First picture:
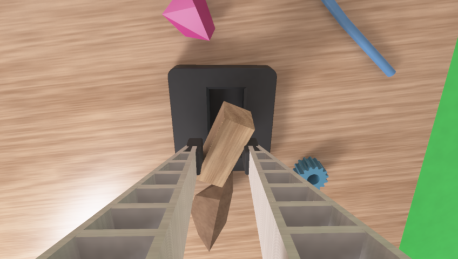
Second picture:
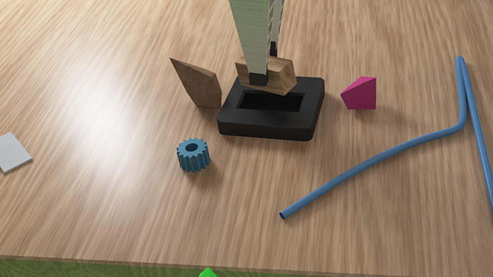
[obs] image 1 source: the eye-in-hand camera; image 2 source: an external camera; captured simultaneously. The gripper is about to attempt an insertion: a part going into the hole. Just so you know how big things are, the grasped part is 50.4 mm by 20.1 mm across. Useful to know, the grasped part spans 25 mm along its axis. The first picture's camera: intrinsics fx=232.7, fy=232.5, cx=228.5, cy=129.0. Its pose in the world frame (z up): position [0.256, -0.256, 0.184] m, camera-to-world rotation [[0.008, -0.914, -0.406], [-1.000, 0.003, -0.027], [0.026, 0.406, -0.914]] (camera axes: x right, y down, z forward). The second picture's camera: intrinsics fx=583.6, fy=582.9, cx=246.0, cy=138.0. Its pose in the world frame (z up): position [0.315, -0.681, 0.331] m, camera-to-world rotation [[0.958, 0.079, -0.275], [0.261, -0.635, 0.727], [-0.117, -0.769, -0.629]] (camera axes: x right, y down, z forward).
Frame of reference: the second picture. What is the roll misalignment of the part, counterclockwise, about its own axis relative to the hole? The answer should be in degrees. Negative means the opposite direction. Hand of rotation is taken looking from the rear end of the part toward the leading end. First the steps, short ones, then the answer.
Across its leading end, its midline runs from [247, 79] to [290, 89]
Matched to the hole, that would run from [242, 85] to [295, 83]
So it's rolled about 23° clockwise
Answer: -23

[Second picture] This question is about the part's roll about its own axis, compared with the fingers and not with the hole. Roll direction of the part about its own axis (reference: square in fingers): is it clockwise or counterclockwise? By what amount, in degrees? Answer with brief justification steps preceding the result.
Across its leading end, its midline runs from [247, 79] to [290, 89]
Square in the fingers, that would run from [242, 85] to [295, 83]
So it's rolled about 23° clockwise
Answer: Clockwise, 23°

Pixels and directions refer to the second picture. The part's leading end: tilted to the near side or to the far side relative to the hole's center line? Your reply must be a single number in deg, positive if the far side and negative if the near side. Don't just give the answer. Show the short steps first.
If it were straight, the part would be seen about 56° from end-on
It's seen about 58° from end-on
Its rear end leans 58 - 56 = 2° to the far side, so its leading end points to the near side
Answer: -2

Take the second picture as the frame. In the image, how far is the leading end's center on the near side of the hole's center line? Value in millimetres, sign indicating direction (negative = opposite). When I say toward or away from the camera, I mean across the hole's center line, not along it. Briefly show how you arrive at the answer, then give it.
The second picture: leading end at [268, 84], hole at [270, 100]
The first picture: leading end at [222, 135], hole at [226, 124]
Let g be the gap along the axis, d the offset away from the second picture's camera, and s the offset to the right in the second picture
s ≈ -0.6 mm
In the second picture it looks 15.0 mm out along the axis: 0.81 g + 0.58 d = 15.0
In the first picture it looks -2.9 mm across the axis (right is positive): -0.97 d - 0.26 s = -2.9
Solving: g = 16.3 mm, d = 3.2 mm
Answer: -3.2
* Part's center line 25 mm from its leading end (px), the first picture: [223, 156]
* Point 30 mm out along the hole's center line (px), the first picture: [227, 142]
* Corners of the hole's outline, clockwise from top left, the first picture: [208, 89], [244, 89], [242, 155], [210, 156]
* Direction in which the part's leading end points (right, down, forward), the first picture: [-0.02, -0.50, 0.86]
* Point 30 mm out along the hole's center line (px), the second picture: [267, 73]
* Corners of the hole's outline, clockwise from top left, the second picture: [245, 90], [303, 94], [298, 111], [238, 107]
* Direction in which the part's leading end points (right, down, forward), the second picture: [0.22, 0.77, 0.59]
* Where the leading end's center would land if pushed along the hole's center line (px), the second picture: [270, 98]
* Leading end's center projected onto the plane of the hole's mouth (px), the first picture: [222, 126]
